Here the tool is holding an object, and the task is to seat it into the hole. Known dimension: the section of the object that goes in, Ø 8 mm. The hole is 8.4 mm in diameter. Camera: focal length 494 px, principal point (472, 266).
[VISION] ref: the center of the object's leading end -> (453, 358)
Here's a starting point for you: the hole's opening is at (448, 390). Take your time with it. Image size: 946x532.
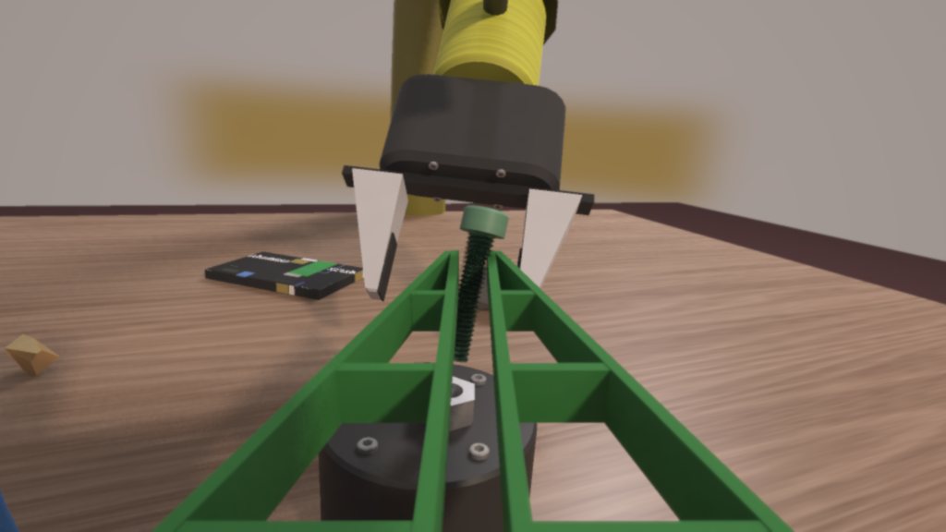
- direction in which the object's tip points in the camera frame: [-0.22, 0.97, -0.03]
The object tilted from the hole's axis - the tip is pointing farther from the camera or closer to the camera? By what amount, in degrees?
closer, 17.6 degrees
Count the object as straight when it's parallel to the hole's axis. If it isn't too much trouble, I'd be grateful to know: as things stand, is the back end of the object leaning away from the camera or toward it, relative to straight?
Away
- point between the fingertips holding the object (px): (472, 265)
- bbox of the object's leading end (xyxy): [439, 355, 467, 362]
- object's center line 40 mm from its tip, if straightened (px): (461, 210)
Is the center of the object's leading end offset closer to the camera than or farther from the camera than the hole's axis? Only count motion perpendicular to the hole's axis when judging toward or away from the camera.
closer
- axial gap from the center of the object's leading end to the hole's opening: 10.1 mm
